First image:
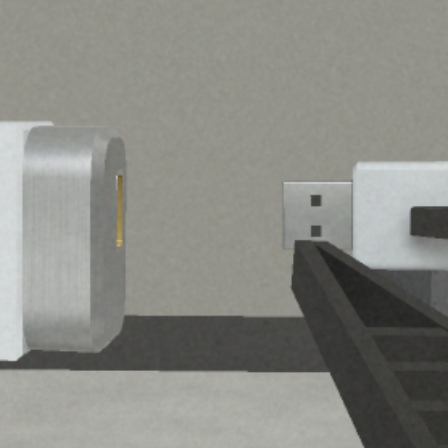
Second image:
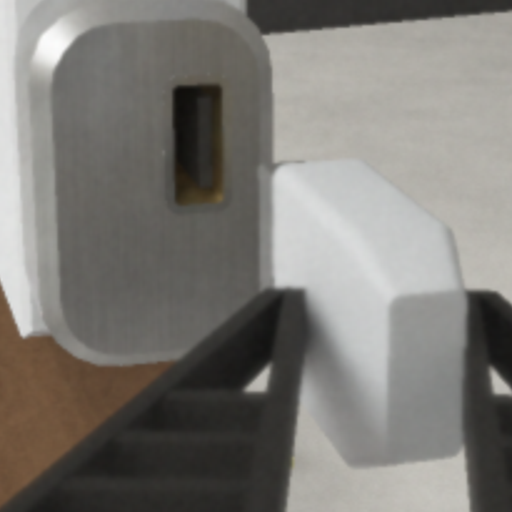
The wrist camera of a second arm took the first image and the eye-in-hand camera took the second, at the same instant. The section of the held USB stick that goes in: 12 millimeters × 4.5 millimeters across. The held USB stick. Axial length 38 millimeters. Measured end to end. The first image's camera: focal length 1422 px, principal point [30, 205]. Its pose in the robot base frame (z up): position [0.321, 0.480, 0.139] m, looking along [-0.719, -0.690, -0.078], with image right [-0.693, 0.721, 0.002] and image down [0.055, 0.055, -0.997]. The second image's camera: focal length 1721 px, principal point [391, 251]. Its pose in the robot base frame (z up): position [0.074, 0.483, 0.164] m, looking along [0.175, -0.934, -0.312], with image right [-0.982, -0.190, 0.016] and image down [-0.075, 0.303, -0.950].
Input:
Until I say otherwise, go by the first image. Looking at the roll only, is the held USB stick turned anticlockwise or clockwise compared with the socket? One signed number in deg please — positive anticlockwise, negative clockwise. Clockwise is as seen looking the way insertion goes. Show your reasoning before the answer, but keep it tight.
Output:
Across its tip, its midline runs from [283, 180] to [283, 248]
Matched to the socket, that would run from [283, 180] to [283, 248]
So it's rolled about 0°
Answer: 0
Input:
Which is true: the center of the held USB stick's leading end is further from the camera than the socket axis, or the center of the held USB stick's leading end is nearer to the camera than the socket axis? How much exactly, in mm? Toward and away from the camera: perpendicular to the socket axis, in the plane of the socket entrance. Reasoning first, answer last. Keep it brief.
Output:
The first image: tip at [283, 214], socket at [119, 210]
The second image: tip at [283, 226], socket at [198, 145]
Let g be the gap along the axis, d the offset away from the first image's camera, and s the offset downward in the first image
s ≈ 0.2 mm
In the first image it looks 28.7 mm out along the axis: 0.98 g + 0.18 d = 28.7
In the second image it looks 0.7 mm across the axis (right is positive): 0.71 d - 0.7 s = 0.7
Solving: g = 29.1 mm, d = 1.2 mm
Answer: further, 1.2 mm
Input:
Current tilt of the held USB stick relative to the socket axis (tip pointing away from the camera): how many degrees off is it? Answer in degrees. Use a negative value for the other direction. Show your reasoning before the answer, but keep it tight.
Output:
If it were straight, the held USB stick would be seen about 86° from end-on
It's seen about 85° from end-on
Its back end leans 86 - 85 = 1° nearer to the camera, so its tip points further from the camera
Answer: 1
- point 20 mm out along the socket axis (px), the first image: [231, 212]
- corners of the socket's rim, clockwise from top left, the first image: [117, 175], [122, 173], [122, 244], [116, 247]
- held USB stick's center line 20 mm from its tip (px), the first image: [401, 215]
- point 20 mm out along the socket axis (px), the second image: [246, 197]
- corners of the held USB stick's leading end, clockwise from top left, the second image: [258, 163], [307, 159], [308, 288], [259, 293]
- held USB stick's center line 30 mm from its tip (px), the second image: [388, 337]
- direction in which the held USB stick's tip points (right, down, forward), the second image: [-0.31, -0.28, 0.91]
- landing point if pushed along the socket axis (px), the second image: [208, 146]
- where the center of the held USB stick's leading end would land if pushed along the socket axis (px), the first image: [120, 211]
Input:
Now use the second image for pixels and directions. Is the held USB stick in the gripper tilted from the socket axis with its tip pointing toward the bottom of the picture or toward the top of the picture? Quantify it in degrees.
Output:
down, 1°
